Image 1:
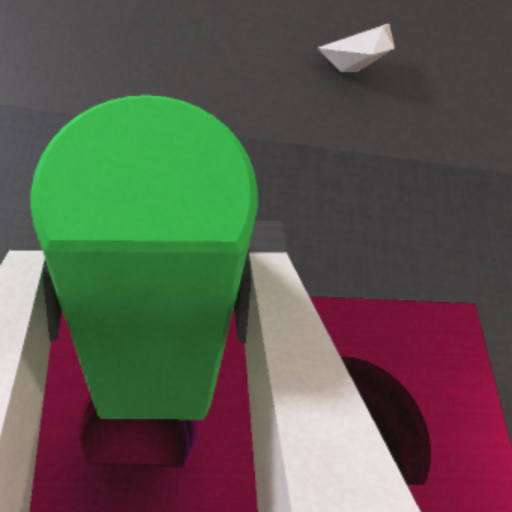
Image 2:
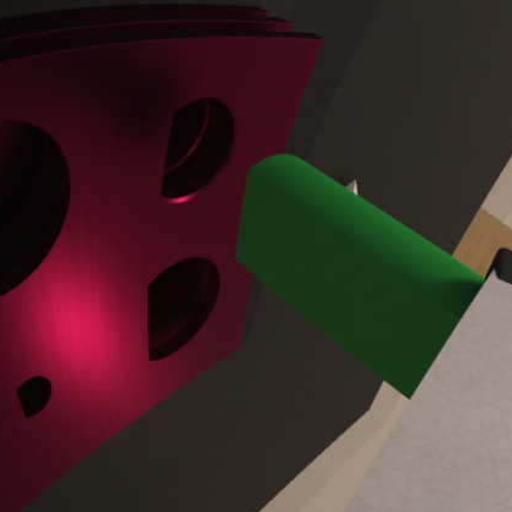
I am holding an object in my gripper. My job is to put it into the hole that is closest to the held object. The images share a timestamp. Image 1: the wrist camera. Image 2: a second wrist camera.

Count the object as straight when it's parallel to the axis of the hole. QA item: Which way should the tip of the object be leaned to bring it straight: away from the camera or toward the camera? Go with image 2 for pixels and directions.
The tip should be leaned 7° toward the camera.
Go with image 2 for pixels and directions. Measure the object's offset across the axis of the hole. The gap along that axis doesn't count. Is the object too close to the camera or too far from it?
Too far
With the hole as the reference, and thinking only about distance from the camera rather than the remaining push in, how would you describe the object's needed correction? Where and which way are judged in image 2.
Closer to the camera
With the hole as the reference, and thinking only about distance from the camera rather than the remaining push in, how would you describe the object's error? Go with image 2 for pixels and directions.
Further from the camera than the target
